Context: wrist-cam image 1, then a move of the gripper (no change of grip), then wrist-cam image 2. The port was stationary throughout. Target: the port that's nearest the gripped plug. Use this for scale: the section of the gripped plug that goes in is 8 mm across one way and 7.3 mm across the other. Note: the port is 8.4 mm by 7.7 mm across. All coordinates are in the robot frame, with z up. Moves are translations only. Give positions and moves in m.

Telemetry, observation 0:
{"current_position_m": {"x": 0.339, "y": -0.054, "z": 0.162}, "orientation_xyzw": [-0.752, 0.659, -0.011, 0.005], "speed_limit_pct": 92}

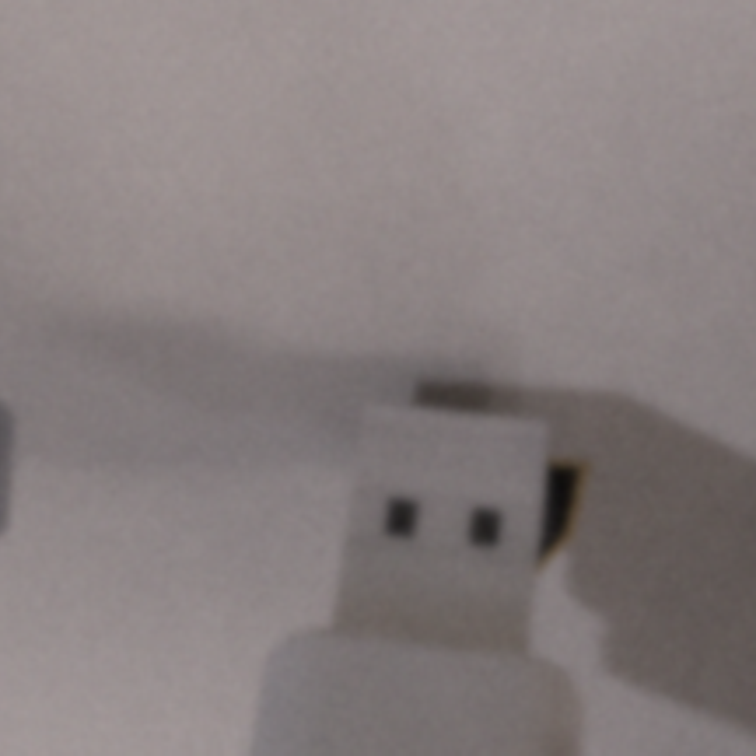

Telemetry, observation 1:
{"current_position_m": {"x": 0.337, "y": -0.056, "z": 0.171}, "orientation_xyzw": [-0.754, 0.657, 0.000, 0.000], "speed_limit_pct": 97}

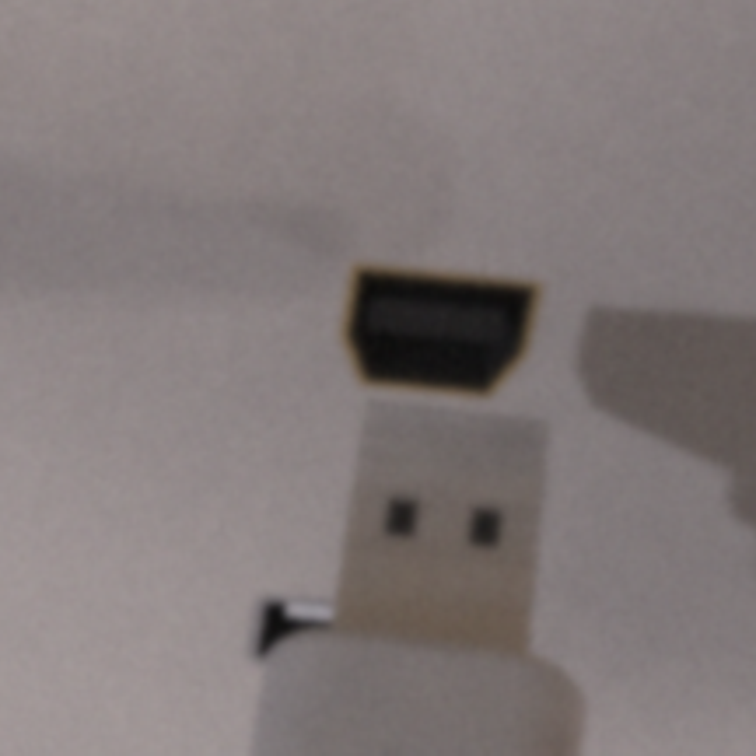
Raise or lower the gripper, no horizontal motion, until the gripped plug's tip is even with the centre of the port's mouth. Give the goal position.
{"x": 0.337, "y": -0.056, "z": 0.161}
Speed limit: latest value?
97%
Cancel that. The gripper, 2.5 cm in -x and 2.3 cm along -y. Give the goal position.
{"x": 0.312, "y": -0.079, "z": 0.171}
